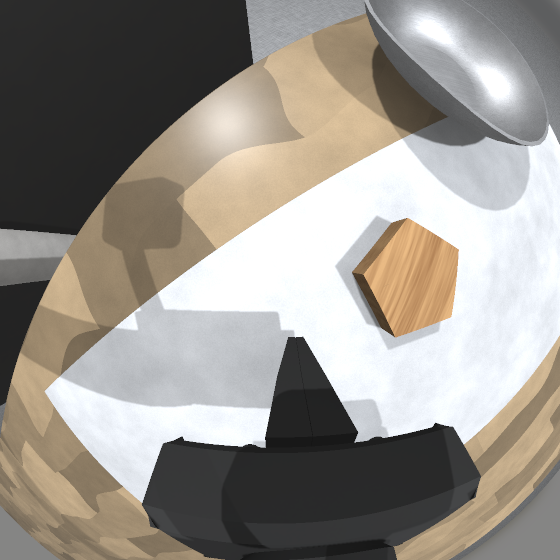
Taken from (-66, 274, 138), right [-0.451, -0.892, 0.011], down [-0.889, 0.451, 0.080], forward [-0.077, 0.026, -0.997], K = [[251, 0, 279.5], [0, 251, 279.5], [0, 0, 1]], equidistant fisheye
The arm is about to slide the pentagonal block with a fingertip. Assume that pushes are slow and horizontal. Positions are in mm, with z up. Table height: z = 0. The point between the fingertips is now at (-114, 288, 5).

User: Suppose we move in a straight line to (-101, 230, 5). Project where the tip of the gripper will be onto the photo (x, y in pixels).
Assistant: (375, 281)

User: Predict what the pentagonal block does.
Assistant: It slides, and turns clockwise by about 15° (seen from above).
